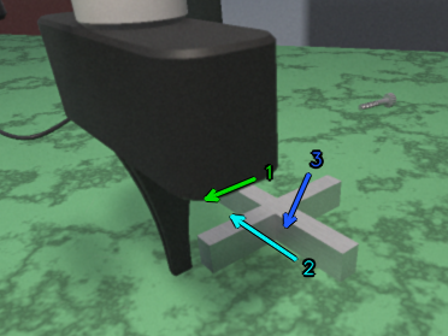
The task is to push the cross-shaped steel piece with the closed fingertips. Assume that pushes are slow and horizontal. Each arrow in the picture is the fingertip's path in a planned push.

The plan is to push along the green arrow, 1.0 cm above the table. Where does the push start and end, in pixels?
From (254, 179) to (206, 198)

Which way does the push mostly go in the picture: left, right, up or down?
left

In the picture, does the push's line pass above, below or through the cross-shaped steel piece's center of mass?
Above it

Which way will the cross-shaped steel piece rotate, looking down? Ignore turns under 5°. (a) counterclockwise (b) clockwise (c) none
a
